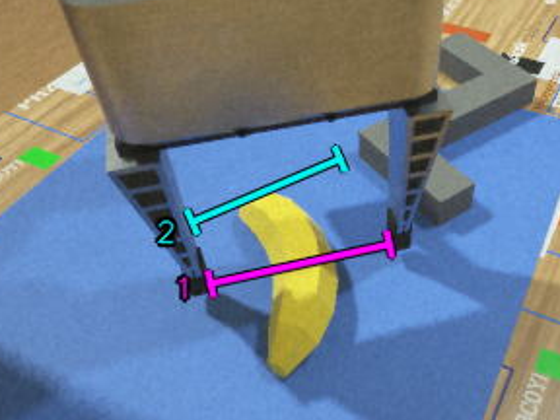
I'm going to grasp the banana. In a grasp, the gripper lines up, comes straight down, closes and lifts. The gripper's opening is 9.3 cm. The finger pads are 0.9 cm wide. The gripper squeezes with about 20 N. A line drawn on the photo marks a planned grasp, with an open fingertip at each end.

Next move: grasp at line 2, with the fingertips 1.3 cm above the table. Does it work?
No.
